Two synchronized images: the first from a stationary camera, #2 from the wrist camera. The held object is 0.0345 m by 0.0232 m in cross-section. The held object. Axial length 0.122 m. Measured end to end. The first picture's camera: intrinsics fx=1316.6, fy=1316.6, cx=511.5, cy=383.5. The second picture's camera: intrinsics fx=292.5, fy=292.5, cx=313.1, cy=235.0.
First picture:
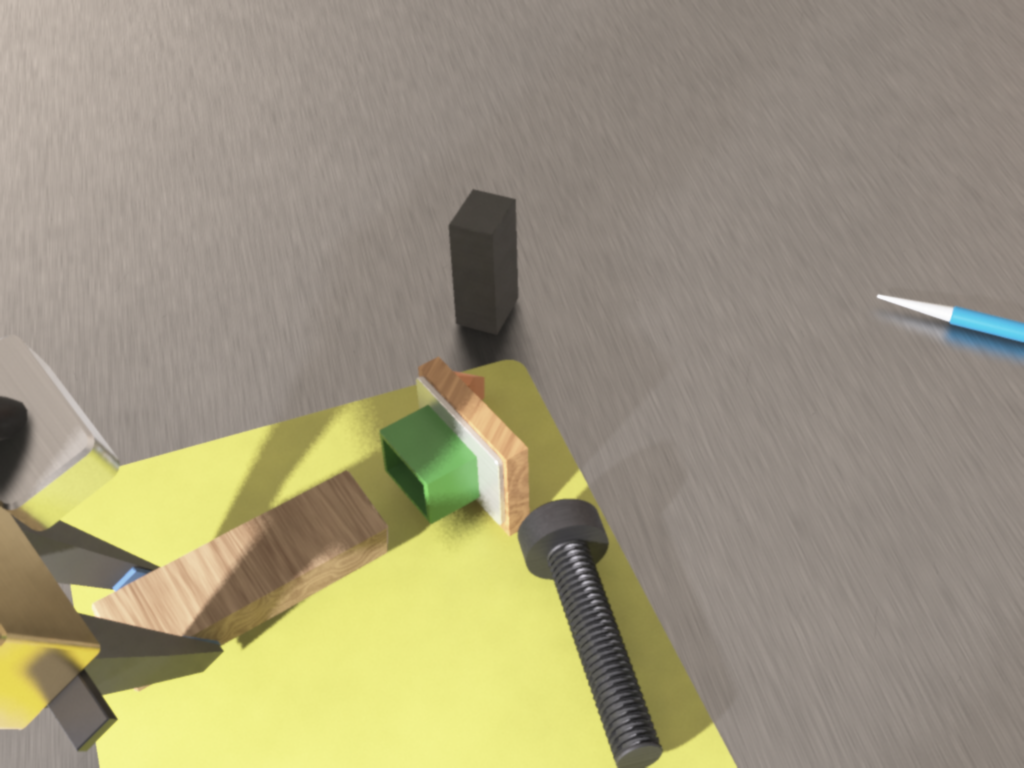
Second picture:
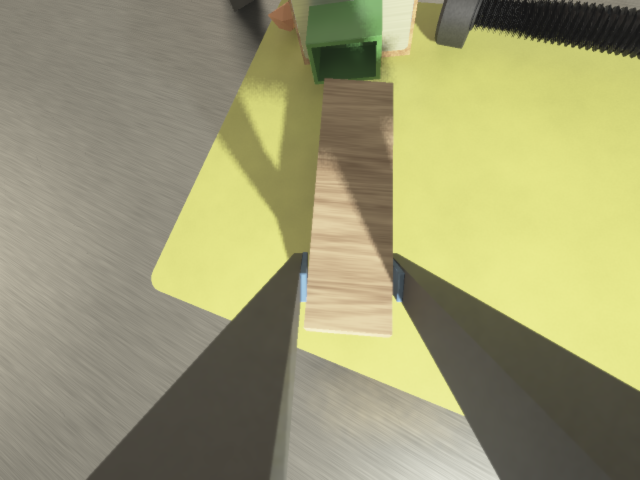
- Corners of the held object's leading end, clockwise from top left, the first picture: (349,472), (388,525), (387,548), (350,495)
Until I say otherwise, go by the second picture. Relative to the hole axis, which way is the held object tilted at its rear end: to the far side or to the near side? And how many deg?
0°
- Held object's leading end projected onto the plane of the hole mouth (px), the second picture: (357,61)
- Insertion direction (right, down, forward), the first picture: [0.81, -0.43, 0.39]
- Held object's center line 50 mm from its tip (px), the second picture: (351,179)
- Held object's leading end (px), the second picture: (355,95)
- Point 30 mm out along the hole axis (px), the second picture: (342,107)
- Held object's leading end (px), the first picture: (368,510)
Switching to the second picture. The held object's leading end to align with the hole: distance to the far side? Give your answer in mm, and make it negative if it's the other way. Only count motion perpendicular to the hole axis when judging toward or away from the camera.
1.1
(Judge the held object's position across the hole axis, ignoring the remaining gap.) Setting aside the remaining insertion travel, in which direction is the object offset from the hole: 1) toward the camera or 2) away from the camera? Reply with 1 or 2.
1
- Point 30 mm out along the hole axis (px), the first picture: (348,508)
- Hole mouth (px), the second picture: (345,62)
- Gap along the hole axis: 23.3 mm
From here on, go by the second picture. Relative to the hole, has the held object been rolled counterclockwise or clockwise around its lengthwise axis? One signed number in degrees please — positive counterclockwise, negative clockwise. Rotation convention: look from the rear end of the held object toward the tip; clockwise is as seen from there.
-11
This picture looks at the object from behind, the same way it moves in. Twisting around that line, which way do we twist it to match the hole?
Counterclockwise.
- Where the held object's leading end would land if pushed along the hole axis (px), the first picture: (412,486)
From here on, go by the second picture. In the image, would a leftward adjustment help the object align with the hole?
Yes
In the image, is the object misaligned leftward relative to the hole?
No
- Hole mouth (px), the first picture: (404,477)
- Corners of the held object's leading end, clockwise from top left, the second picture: (326,78), (390,82), (381,110), (325,107)
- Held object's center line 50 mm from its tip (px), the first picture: (269,564)
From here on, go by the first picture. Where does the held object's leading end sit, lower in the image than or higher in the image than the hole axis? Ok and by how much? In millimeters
Lower, 5.2 mm
